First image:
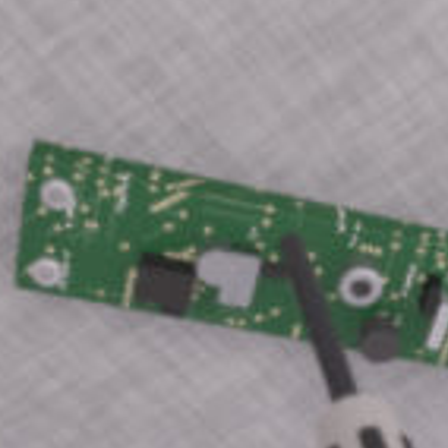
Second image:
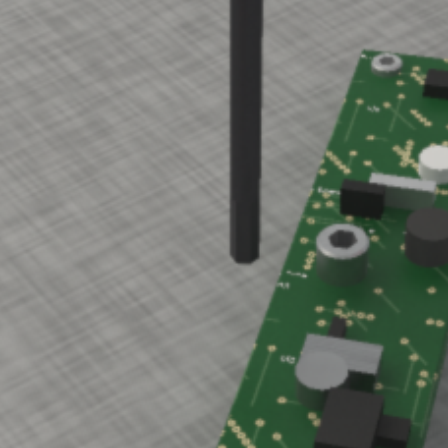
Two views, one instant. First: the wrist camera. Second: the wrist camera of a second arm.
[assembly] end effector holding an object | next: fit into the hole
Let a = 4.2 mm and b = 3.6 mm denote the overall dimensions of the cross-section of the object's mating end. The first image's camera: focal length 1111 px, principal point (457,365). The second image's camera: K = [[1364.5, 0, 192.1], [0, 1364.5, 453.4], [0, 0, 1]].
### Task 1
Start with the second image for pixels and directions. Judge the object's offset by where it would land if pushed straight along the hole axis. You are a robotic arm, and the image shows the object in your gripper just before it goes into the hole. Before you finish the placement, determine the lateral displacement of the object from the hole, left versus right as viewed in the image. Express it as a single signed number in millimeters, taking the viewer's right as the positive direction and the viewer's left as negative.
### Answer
-14.2 mm
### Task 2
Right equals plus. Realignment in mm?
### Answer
14.2 mm
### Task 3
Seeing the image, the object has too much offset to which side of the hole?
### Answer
The left
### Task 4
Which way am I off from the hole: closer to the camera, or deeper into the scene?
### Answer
Closer to the camera.
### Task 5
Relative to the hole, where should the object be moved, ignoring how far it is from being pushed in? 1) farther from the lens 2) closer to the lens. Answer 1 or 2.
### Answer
1
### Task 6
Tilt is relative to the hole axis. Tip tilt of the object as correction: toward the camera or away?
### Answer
As correction, the tip should be tilted 9° away from the camera.
